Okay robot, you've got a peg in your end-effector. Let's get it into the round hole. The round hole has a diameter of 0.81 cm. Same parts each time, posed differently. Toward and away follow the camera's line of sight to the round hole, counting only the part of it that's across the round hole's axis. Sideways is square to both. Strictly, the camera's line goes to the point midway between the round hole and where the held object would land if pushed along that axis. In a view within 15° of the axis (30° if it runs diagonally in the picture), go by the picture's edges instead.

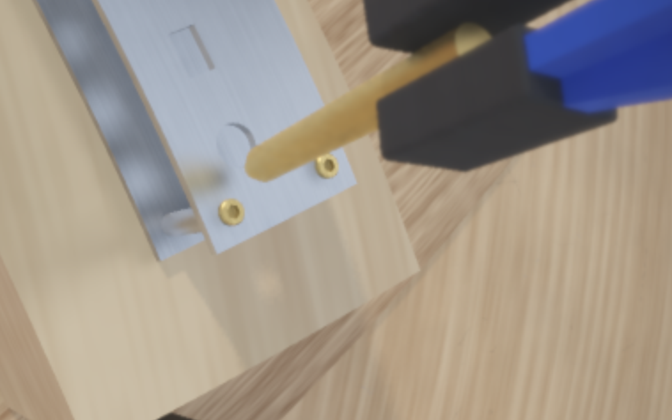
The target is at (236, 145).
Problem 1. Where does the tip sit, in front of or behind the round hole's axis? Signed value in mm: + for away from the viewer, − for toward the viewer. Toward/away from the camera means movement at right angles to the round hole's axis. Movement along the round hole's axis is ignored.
-1.8
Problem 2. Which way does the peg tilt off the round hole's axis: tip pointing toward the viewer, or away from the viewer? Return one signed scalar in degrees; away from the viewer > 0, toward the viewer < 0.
1

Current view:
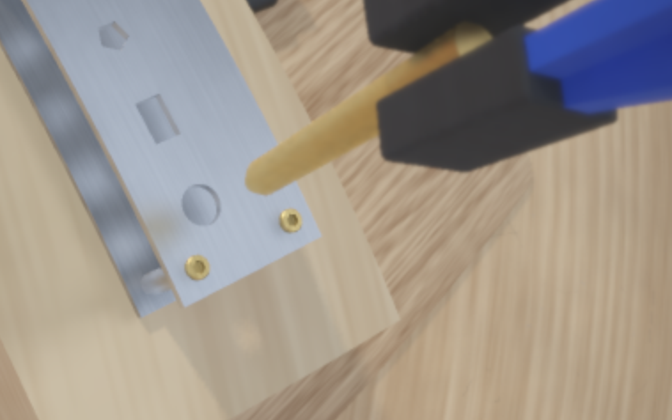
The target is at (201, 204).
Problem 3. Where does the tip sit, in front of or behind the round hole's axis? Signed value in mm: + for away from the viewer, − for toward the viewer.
1.7
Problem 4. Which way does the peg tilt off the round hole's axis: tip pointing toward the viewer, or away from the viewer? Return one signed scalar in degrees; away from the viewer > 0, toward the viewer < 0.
-1

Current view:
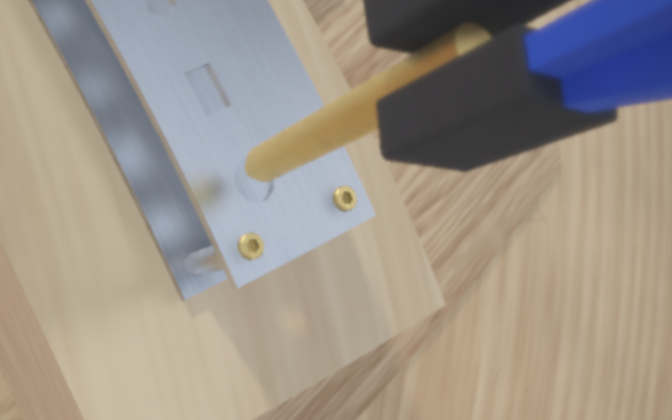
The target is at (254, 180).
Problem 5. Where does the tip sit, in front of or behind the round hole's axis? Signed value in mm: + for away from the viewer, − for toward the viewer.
-3.4
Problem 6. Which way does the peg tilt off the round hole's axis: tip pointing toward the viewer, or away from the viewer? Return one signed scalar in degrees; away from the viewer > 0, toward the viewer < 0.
0

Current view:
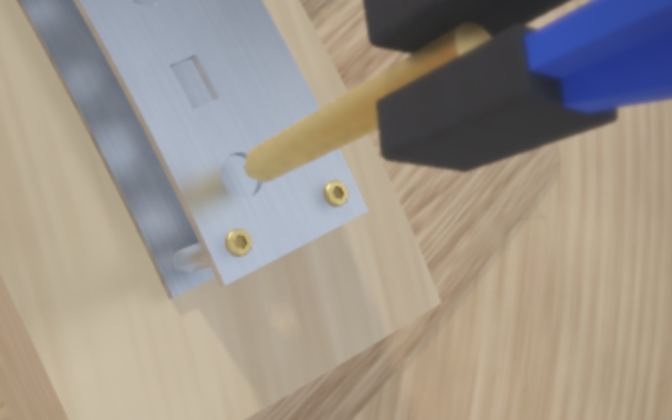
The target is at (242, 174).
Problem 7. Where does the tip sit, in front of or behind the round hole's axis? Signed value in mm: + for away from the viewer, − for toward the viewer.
0.0
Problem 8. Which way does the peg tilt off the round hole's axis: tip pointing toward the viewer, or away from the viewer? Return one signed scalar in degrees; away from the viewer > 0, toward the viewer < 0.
0

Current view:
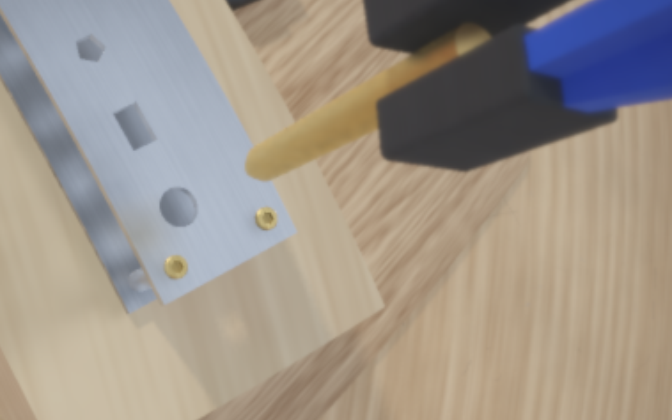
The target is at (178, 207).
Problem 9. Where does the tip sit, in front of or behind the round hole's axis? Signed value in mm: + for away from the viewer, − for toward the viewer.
4.6
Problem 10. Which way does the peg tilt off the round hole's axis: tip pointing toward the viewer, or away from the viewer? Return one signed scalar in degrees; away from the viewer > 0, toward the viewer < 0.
-2

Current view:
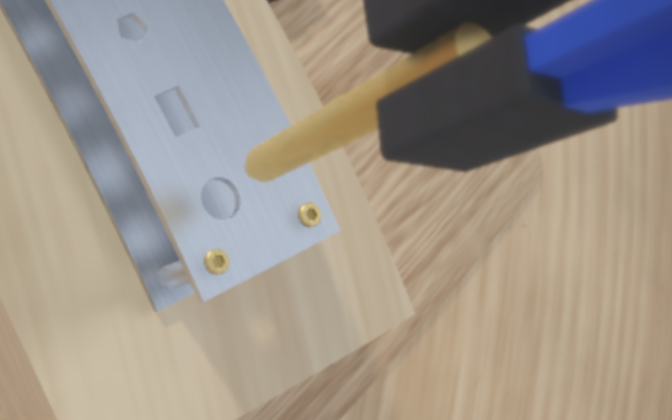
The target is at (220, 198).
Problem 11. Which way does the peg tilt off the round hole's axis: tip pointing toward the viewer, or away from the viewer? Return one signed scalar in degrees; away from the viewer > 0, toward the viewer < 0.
0

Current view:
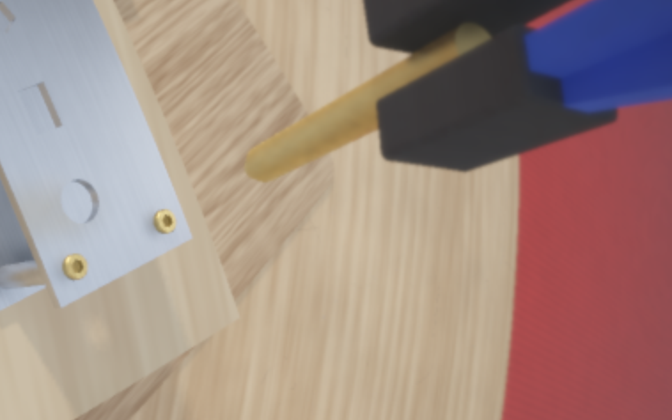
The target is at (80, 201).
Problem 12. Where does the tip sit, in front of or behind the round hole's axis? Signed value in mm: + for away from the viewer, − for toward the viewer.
19.4
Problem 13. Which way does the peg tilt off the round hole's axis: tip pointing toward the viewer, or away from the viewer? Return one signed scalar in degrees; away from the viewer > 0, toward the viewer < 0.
17

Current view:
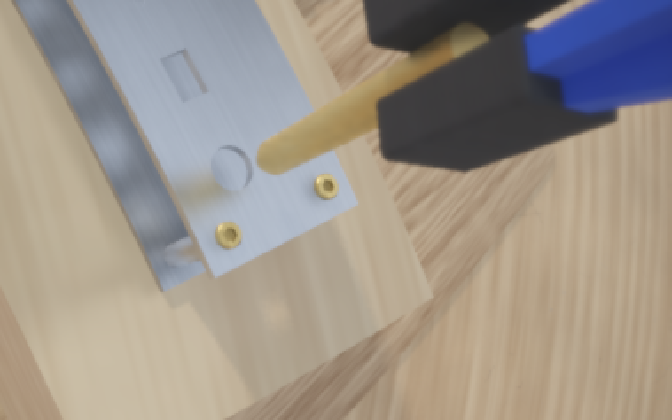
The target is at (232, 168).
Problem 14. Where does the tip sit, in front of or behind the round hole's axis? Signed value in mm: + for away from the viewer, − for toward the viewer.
3.4
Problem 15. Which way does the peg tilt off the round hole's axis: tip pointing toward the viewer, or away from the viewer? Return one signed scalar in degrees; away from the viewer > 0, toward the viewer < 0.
3
